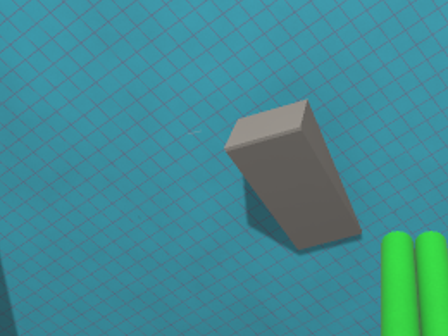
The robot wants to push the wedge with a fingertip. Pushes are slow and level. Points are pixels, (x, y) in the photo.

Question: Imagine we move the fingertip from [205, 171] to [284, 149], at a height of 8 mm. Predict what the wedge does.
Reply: It slides, and turns clockwise by about 30° (seen from above).
